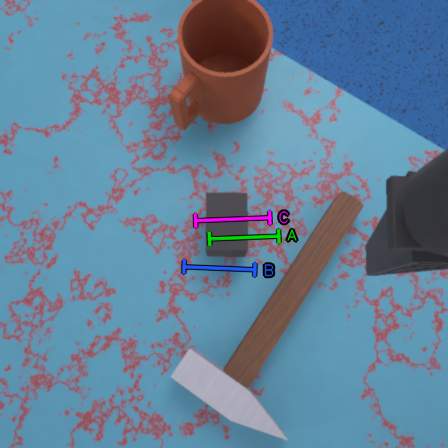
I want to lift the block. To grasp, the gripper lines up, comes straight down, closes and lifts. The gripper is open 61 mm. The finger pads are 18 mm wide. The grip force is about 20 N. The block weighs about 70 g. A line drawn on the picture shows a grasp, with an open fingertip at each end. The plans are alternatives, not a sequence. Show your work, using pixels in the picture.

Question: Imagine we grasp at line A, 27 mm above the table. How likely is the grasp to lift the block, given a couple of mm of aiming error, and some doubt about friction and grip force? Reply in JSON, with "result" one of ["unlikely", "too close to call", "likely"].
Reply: Open fingertips: (209, 238) and (278, 236)
Way in: a finger hits the block at (207, 245).
Answer: {"result": "unlikely"}

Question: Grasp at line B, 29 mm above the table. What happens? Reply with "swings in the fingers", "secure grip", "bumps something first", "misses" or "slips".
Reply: Open fingertips: (184, 266) and (254, 269)
Way in: clear.
Between the pads: nothing. They close 4 mm to the side of it.
Answer: misses
